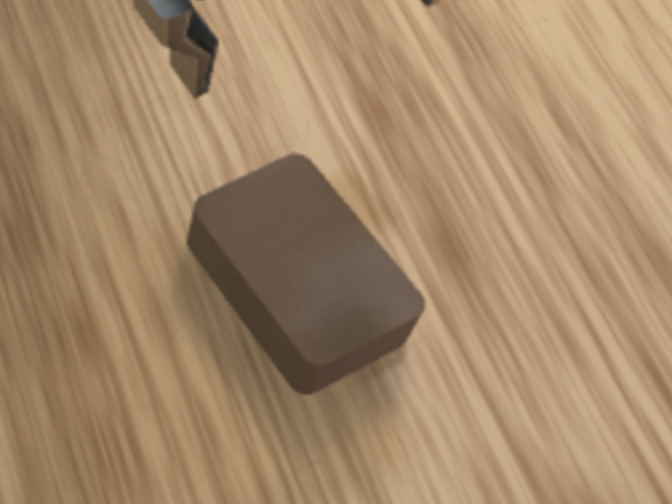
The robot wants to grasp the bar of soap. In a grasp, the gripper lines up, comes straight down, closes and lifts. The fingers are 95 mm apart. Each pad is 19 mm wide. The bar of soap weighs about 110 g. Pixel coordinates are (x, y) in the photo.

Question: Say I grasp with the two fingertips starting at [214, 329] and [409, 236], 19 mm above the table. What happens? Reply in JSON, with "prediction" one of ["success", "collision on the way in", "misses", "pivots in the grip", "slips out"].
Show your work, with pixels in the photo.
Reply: Way in: clear.
The fingers overlap it by 7 mm from their tips.
Width at the pads: 57 mm
Once gripped, the pads press on it head-on.
Weight: about 110 g
Center of mass: [300, 270], 9 mm horizontally from the middle of where it's gripped
The pads can hold that.
Answer: {"prediction": "success"}
